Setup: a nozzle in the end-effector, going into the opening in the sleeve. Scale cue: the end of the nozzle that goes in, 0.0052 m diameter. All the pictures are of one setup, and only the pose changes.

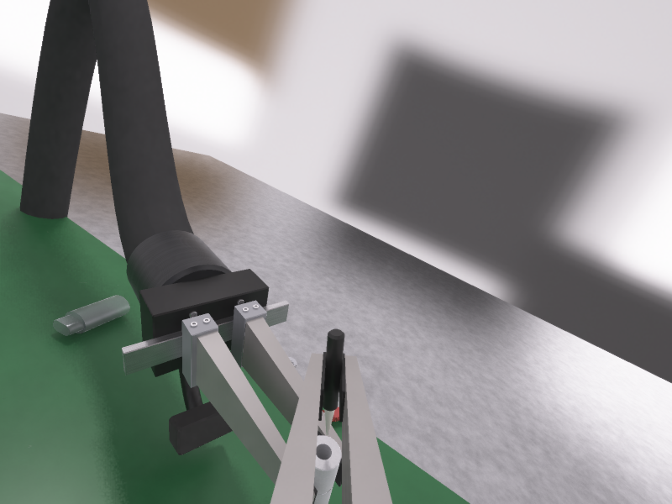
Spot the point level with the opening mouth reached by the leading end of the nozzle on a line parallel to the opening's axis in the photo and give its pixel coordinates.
(323, 448)

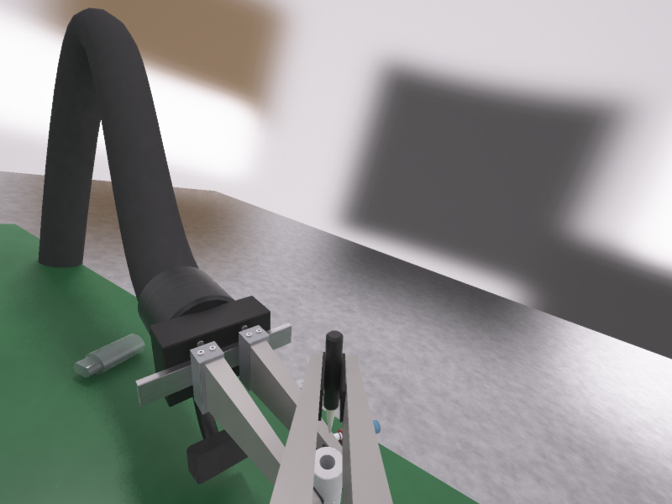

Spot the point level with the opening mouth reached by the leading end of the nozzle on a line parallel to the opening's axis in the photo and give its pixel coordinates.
(326, 464)

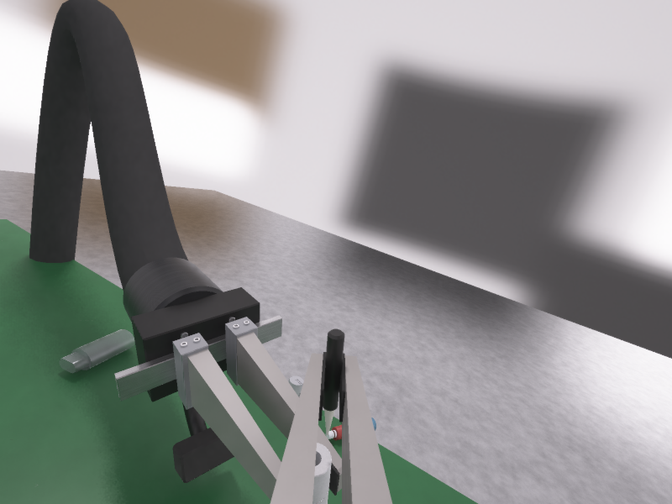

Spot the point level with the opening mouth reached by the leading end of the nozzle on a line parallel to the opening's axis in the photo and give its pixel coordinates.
(325, 451)

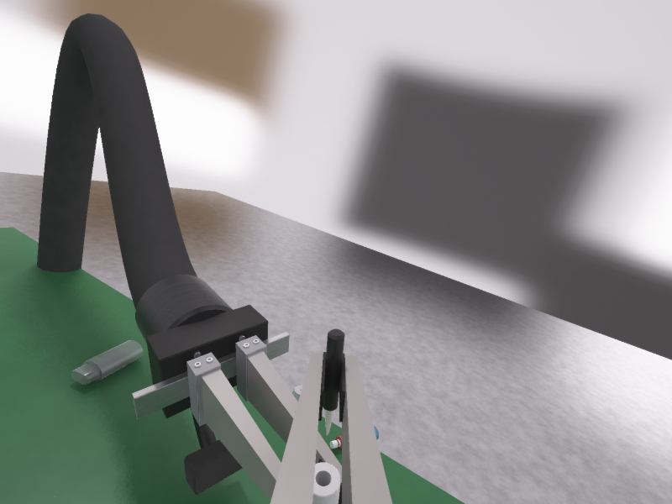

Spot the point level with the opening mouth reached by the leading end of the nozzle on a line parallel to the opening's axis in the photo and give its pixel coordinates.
(323, 478)
